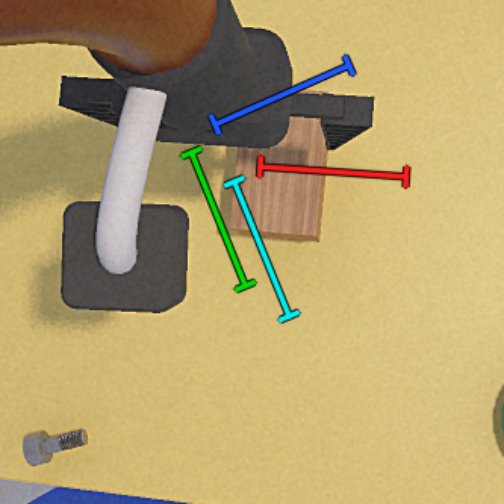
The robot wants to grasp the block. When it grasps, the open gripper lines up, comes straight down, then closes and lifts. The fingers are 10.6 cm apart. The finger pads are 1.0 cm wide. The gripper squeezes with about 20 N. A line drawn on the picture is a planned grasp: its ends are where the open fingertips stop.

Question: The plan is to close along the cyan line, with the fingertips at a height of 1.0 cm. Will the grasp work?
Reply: No.
